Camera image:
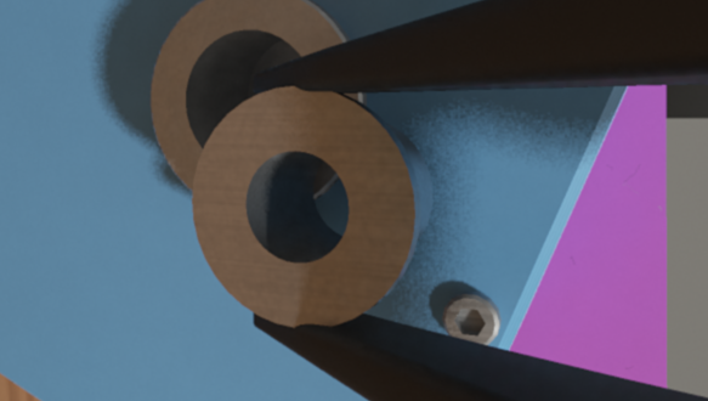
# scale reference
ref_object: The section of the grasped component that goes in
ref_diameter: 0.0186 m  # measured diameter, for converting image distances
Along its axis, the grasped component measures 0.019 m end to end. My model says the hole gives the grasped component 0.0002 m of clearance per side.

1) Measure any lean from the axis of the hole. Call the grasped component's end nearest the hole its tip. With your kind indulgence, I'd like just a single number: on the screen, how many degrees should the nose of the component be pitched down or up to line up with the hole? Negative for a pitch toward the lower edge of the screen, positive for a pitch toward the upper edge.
+4°
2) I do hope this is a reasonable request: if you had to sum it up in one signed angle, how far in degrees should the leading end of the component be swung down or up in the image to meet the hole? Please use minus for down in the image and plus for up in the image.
+4°
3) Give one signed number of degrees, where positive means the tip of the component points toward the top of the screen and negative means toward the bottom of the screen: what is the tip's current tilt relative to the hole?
-4
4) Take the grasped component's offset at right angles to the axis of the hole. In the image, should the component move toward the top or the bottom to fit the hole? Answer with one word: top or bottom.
top
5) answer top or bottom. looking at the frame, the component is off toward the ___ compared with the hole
bottom
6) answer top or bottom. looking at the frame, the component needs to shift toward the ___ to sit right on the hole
top
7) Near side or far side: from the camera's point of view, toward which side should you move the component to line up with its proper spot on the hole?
Far side
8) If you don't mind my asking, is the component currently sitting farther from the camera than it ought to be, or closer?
closer
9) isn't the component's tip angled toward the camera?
yes
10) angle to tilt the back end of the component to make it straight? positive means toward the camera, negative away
+2°
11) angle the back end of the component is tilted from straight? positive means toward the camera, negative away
-2°
